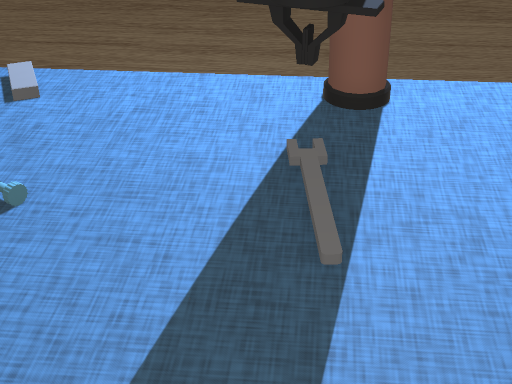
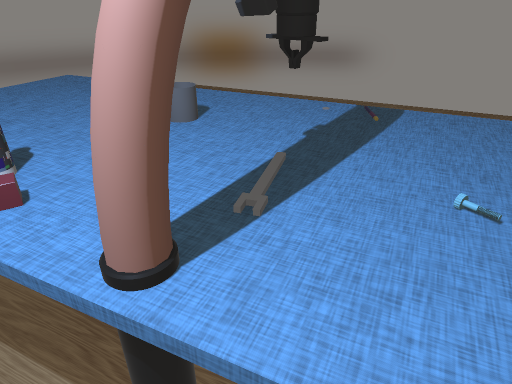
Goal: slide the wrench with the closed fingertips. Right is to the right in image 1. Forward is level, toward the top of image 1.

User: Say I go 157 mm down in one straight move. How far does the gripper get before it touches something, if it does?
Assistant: All the way
